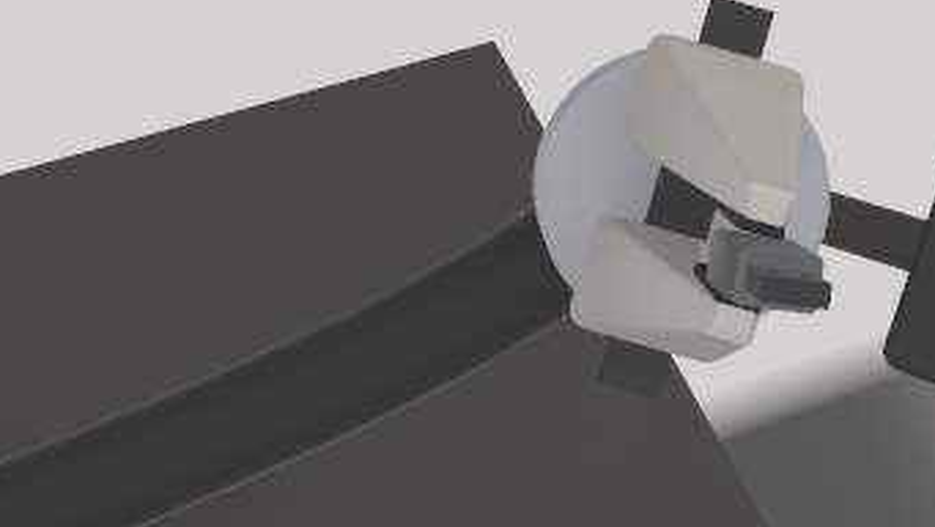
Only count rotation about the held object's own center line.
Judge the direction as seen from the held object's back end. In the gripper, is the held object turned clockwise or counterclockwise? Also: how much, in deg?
8° clockwise

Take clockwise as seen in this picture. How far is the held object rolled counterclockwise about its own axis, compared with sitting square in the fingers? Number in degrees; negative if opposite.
8

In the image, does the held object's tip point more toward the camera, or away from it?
toward
